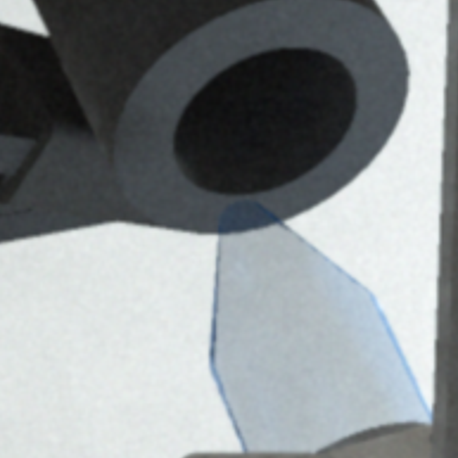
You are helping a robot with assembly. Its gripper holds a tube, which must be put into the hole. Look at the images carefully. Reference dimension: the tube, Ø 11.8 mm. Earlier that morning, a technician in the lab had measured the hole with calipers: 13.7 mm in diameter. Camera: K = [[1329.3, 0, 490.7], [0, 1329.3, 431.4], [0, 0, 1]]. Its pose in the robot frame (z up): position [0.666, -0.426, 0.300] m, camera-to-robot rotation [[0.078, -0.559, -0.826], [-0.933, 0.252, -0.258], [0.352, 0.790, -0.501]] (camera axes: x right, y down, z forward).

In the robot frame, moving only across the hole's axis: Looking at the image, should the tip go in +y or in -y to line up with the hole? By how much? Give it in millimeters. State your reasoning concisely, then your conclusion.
Move right ≈ 4.6 mm, along [0.28, -0.96, -0.10]
Move away from the camera ≈ -0.7 mm, along [-0.96, -0.27, -0.10]
y: 4.6 × -0.96 + -0.7 × -0.27 = -4.2 mm
Answer: -y, 4.2 mm

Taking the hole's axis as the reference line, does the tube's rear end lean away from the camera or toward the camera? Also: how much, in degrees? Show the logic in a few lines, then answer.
Tip at (240,214)
10 mm back along its center line: (292,330)
If it were straight, that would be at (298,324)
The difference has a component of 2.8 px away from the camera
At about 8.25 px/mm, that's 2.8 / 8.25 = 0.3 mm
Its rear end leans asin(0.3 / 10) = 2° that way, so its tip points toward the camera
Answer: Away, 2°

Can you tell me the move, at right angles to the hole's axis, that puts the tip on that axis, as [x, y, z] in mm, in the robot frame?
[2.0, -4.2, -0.4]

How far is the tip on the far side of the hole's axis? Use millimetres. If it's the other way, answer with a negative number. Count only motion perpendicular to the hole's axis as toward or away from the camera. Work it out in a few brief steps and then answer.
Tip at (240,214), hole at (267,125)
Gap along the axis ≈ 5.1 mm
Pushed straight in, it lands at (212,161)
Its miss has a component of 6.8 px away from the camera
Scale that way ≈ 9.57 px/mm
Offset = 6.8 / 9.57 = 0.7 mm
Answer: 0.7

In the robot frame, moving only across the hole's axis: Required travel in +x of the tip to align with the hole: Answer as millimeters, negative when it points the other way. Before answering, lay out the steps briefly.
Move right ≈ 4.6 mm, along [0.28, -0.96, -0.10]
Move away from the camera ≈ -0.7 mm, along [-0.96, -0.27, -0.10]
x: 4.6 × 0.28 + -0.7 × -0.96 = 2.0 mm
Answer: 2.0

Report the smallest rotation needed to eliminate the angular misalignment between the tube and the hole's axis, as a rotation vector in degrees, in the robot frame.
[2, 3, 0]
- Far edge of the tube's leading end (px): (246,225)
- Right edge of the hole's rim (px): (354,80)
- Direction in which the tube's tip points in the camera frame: [-0.41, -0.83, 0.38]
